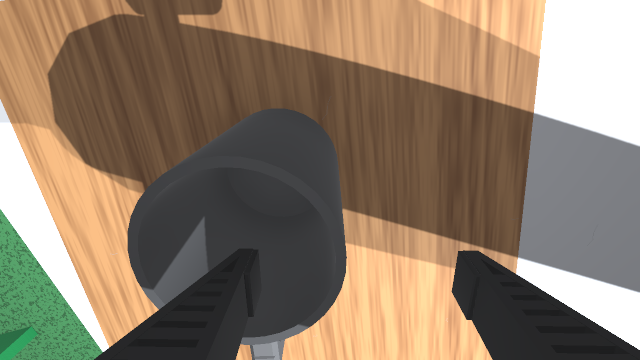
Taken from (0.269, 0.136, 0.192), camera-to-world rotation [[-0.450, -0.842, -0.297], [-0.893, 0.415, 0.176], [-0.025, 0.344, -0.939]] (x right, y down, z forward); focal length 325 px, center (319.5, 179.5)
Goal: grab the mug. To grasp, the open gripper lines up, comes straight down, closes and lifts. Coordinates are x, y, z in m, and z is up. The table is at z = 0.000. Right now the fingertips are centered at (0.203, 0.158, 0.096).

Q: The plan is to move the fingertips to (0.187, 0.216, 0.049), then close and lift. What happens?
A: It's held firmly, and lifts cleanly.
